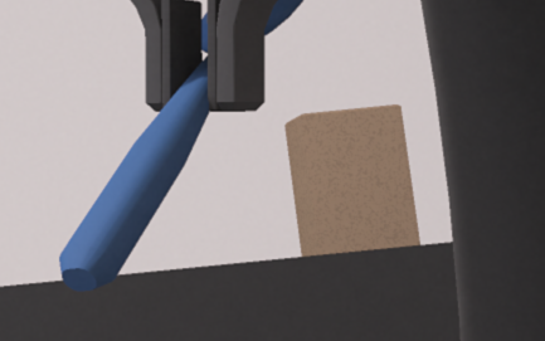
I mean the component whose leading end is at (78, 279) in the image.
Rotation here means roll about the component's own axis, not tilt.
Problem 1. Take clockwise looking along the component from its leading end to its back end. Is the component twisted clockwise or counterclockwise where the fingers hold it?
counterclockwise

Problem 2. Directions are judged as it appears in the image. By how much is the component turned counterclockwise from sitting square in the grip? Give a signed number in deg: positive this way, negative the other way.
10

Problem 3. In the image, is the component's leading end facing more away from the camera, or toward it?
toward

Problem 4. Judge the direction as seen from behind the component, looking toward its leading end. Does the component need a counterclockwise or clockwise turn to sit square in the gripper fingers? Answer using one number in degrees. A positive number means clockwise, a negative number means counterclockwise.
-10

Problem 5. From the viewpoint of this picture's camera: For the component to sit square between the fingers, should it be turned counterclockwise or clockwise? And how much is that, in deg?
10° clockwise
